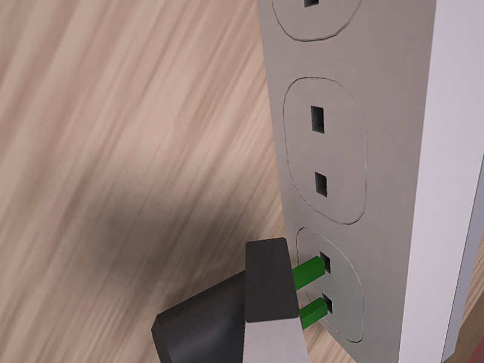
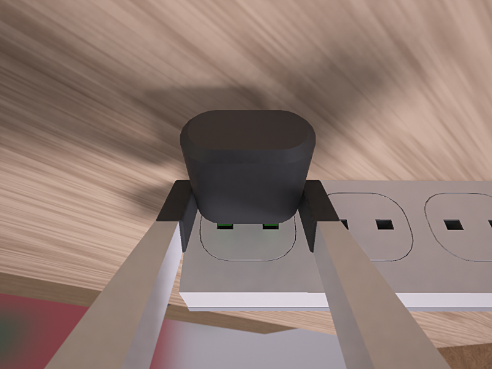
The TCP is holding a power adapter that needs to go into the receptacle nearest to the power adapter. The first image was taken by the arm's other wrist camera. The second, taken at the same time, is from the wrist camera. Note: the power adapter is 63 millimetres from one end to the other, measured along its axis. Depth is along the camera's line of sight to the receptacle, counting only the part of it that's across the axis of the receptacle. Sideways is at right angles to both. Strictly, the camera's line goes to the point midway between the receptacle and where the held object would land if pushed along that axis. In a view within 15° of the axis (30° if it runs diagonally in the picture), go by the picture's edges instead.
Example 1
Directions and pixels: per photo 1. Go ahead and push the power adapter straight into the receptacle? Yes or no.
Yes. It's lined up and straight, so push it straight in.
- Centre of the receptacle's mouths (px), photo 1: [326, 283]
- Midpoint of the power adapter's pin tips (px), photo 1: [323, 285]
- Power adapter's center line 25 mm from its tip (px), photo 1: [270, 317]
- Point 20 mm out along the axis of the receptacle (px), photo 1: [284, 308]
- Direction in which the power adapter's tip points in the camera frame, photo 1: [0.87, -0.34, 0.35]
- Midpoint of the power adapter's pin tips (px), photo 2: [247, 222]
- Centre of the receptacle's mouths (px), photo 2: [247, 224]
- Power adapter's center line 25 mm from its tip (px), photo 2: [247, 194]
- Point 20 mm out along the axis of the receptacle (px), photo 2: [248, 202]
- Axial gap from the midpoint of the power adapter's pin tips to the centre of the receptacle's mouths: 1.4 mm
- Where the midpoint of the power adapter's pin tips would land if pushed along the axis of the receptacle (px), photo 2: [247, 223]
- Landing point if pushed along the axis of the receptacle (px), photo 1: [326, 283]
